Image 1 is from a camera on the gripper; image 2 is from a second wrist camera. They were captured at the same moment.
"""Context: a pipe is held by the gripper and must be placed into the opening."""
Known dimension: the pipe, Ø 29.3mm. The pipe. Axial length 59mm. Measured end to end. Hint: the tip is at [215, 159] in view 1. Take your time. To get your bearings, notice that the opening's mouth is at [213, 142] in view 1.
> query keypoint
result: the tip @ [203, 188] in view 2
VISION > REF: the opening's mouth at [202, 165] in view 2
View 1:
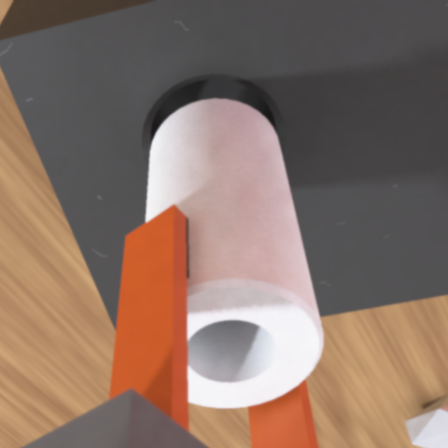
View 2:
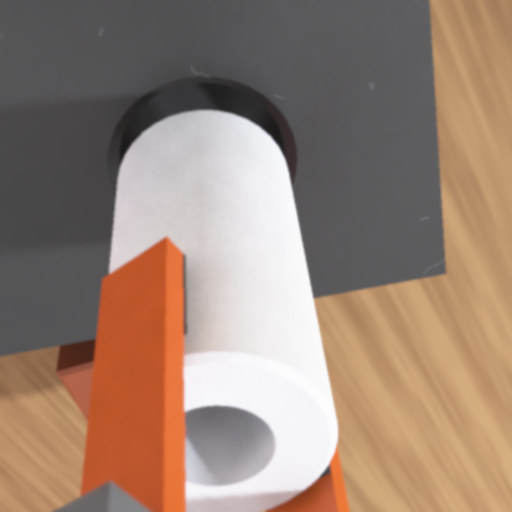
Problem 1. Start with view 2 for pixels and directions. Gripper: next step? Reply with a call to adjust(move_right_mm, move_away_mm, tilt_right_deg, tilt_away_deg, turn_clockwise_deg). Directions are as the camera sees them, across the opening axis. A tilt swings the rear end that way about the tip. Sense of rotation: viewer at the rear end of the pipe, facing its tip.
adjust(0.0, -0.1, 0, 0, 0)
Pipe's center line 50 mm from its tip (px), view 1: [227, 312]
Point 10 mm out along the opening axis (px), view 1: [215, 164]
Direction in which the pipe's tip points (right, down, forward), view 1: [0.00, -0.64, 0.77]
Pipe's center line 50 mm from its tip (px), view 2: [213, 394]
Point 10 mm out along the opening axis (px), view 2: [203, 195]
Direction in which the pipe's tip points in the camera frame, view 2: [0.00, -0.64, 0.77]
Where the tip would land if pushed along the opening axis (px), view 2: [202, 166]
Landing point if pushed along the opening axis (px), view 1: [213, 142]
